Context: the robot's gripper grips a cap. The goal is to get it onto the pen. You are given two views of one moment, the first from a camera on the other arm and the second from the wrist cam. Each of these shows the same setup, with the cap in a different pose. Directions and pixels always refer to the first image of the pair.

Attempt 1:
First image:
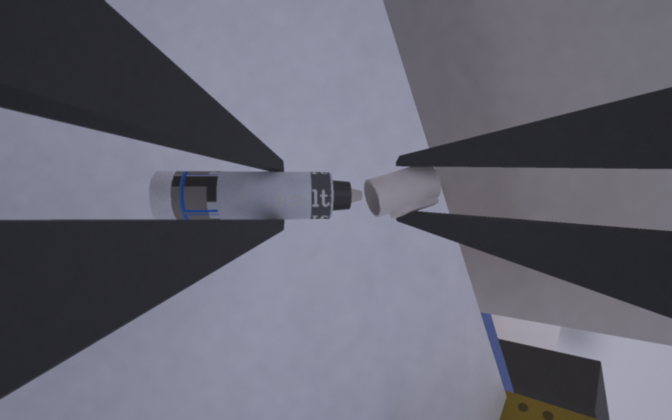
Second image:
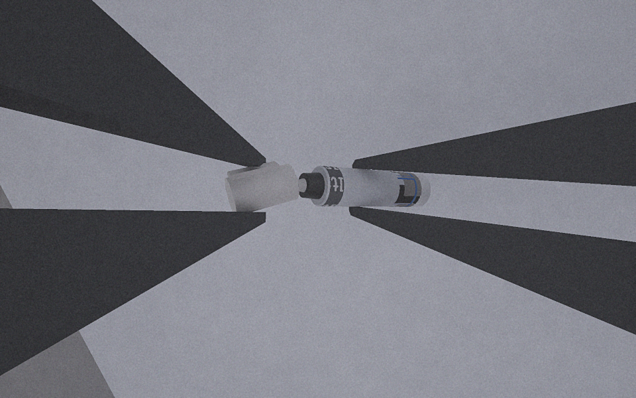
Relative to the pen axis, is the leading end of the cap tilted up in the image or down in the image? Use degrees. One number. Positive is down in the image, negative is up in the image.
16
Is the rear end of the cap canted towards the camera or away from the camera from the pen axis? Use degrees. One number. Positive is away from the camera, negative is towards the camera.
7
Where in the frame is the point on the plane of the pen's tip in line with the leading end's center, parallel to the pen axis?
[363, 198]
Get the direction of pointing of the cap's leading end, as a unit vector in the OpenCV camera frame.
[-0.93, 0.29, -0.23]

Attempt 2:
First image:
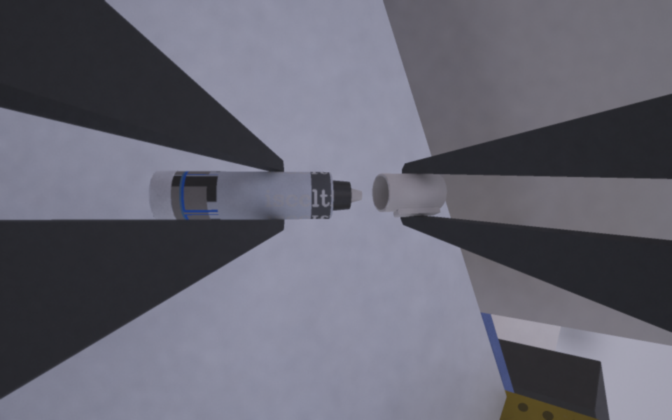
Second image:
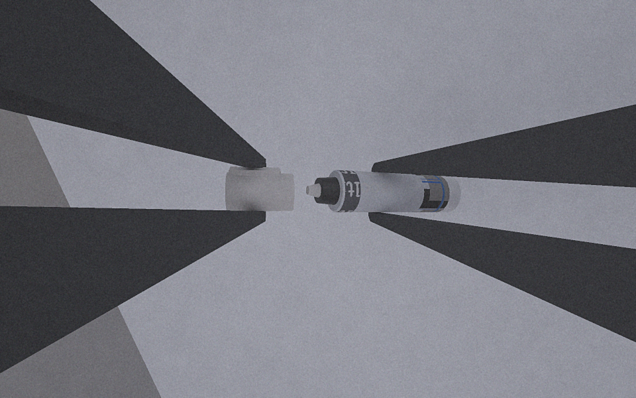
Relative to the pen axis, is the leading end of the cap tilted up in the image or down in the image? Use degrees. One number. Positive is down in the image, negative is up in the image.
1
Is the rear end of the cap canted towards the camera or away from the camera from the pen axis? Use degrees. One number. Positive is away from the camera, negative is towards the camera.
13
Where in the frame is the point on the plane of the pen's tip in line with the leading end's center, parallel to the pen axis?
[362, 192]
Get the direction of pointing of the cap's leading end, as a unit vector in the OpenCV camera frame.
[-0.94, 0.03, -0.35]

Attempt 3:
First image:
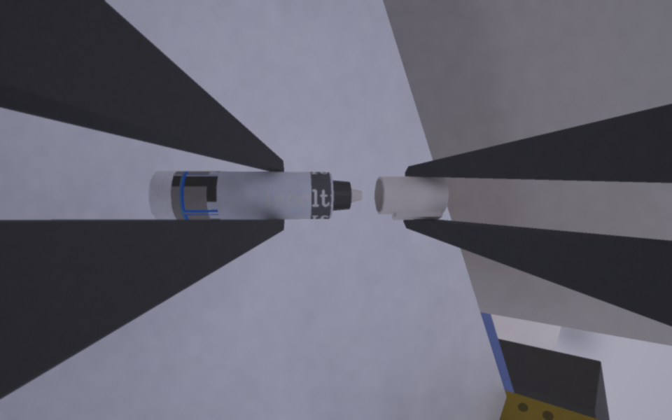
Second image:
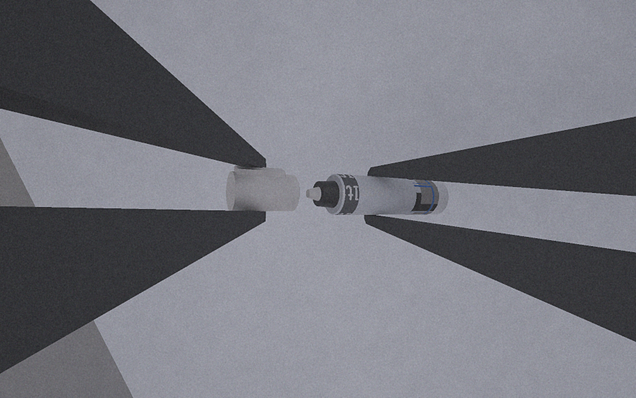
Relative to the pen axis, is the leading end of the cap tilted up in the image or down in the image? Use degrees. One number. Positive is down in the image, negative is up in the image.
0
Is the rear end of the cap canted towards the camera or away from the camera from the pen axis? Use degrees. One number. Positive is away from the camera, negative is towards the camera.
0
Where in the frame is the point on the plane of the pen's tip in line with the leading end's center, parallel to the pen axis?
[361, 195]
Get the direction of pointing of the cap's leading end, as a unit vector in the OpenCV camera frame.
[-0.99, 0.01, -0.13]

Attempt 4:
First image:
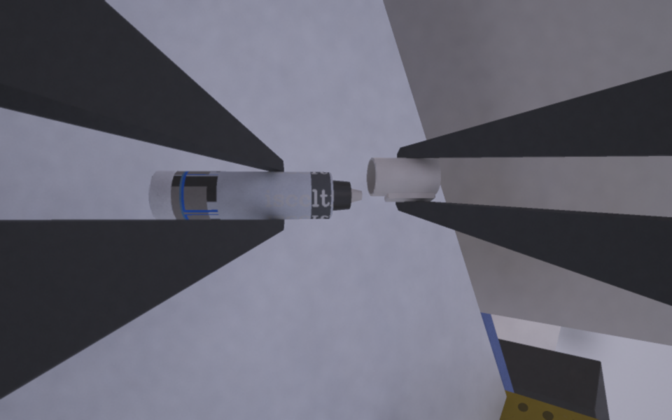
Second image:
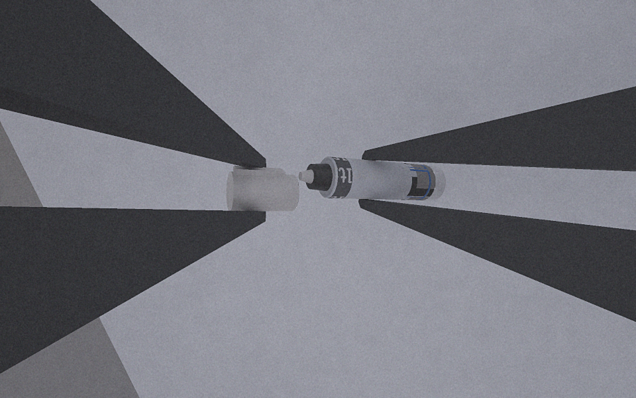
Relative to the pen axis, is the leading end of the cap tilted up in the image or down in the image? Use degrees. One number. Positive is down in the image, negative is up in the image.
0
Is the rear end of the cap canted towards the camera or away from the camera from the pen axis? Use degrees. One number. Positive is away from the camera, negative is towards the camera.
2
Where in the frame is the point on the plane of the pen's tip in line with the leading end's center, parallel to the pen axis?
[361, 177]
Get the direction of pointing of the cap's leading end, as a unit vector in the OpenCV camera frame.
[-0.99, 0.01, -0.16]

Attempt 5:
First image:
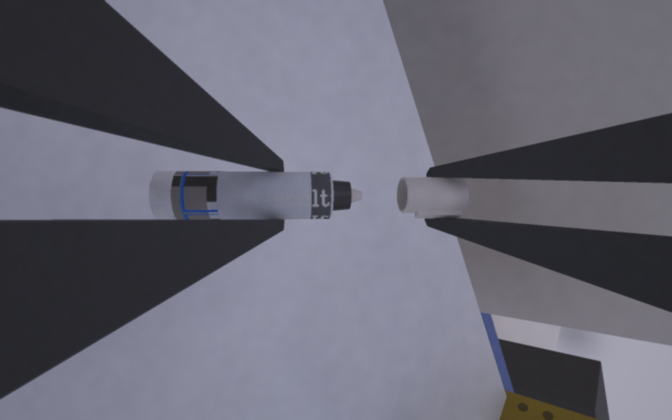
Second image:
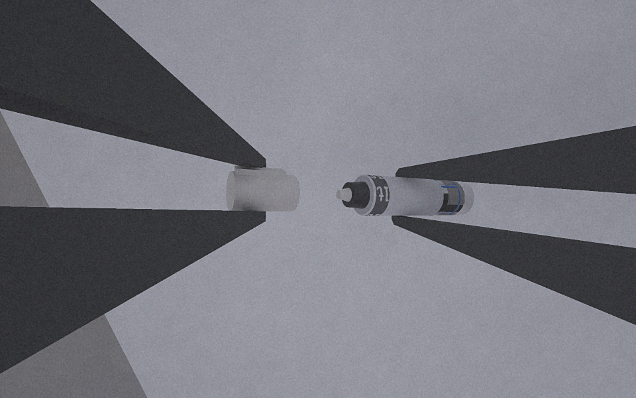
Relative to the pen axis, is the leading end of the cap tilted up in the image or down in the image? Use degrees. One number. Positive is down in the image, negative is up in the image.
0
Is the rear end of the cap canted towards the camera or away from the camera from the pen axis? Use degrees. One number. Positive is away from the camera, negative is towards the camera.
0
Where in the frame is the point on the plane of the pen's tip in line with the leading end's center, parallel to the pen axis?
[358, 195]
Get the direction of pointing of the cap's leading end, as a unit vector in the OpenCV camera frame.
[-0.99, 0.00, -0.14]

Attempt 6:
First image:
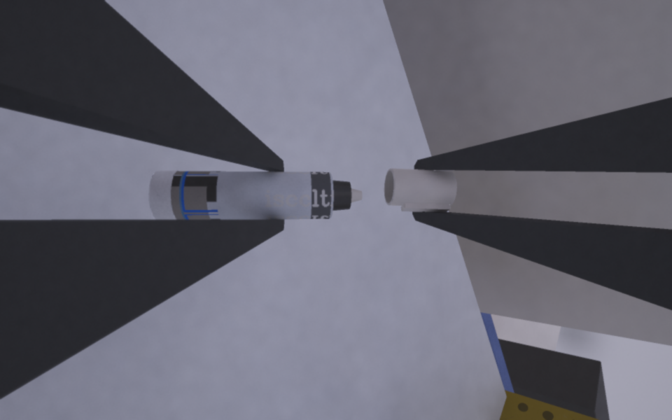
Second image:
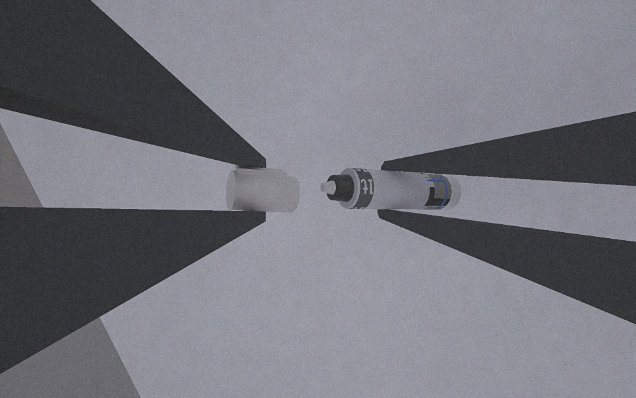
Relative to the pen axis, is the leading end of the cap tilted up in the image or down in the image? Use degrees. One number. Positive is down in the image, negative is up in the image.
-2
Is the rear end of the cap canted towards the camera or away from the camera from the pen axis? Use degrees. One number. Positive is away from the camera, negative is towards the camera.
0
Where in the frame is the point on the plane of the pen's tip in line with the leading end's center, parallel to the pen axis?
[359, 186]
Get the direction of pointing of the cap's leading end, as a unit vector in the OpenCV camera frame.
[-0.99, -0.03, -0.13]
